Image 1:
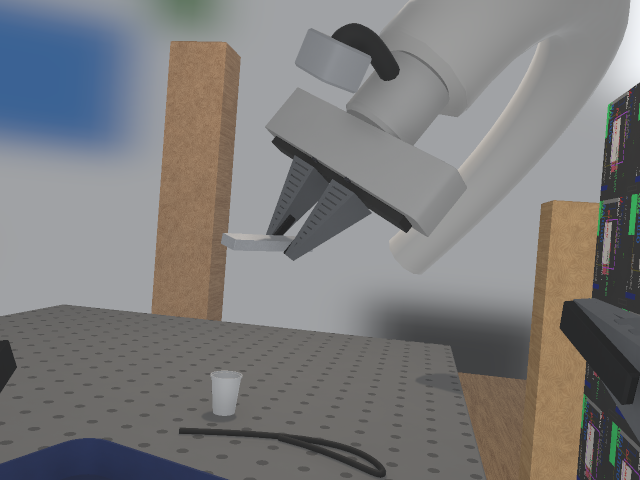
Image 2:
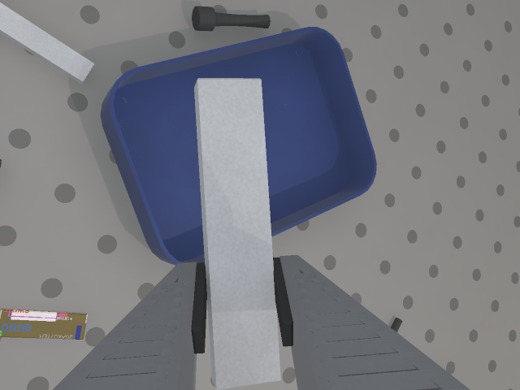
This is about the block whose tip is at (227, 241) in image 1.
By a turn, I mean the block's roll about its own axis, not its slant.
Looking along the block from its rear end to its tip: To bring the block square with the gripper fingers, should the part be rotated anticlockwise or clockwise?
Anticlockwise
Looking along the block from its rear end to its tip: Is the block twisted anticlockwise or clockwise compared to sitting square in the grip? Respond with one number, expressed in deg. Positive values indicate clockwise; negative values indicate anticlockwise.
11
